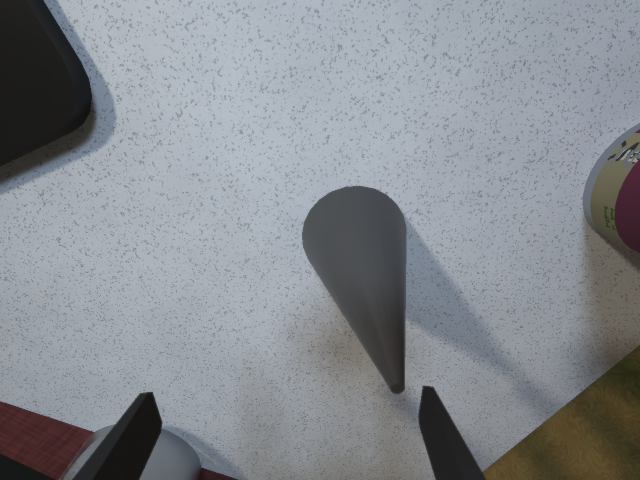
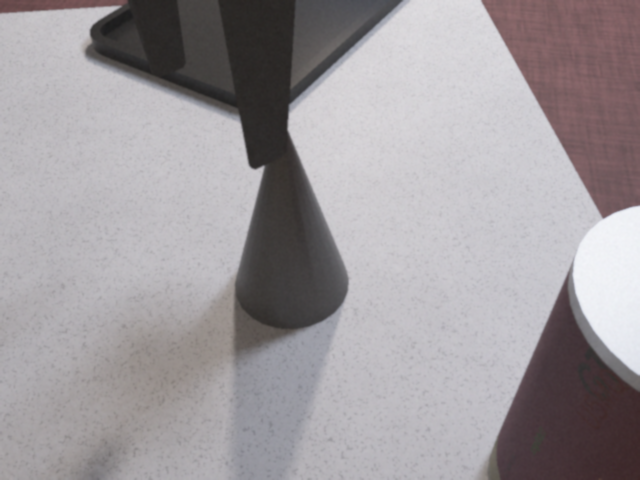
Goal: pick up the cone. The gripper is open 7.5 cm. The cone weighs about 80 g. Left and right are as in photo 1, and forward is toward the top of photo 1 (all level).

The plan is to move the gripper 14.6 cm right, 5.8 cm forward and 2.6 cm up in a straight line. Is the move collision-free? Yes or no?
No
